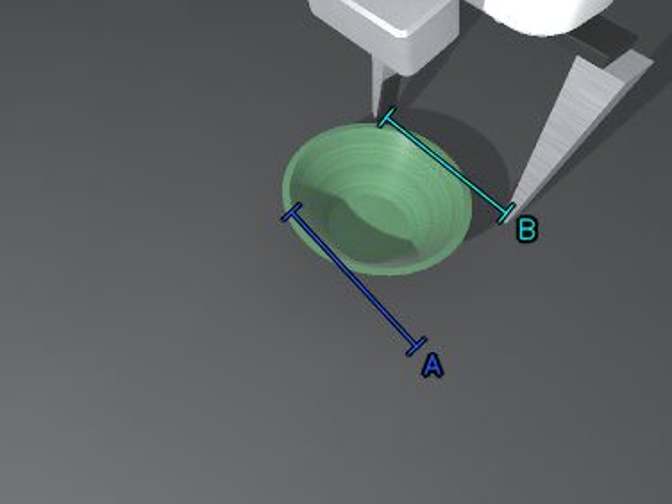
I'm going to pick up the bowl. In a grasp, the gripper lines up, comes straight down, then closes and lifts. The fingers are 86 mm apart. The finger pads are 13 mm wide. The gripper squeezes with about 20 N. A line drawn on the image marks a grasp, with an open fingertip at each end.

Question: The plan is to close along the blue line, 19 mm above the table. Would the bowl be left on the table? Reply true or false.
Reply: true
